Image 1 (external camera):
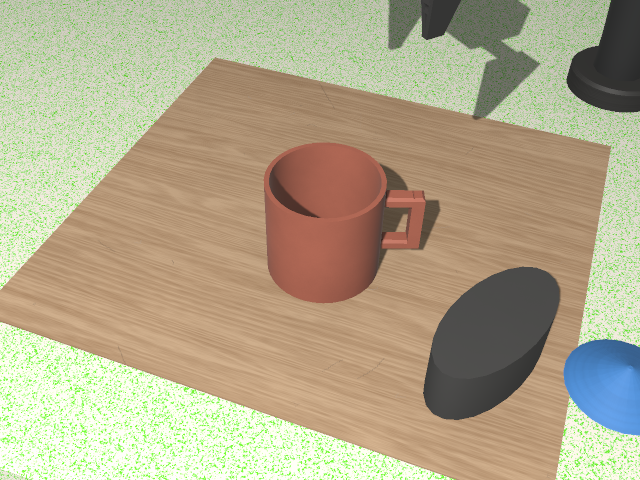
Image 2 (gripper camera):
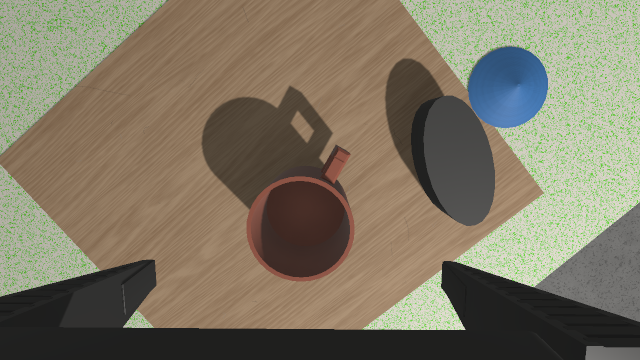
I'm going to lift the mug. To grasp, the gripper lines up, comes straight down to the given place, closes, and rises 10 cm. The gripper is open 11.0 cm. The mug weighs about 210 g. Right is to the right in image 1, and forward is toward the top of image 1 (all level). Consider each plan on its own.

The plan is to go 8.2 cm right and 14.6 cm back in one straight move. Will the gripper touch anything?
No

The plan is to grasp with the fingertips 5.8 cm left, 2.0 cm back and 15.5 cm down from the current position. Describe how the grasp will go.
It slips out as the fingers close.

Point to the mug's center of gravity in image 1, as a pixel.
(331, 229)
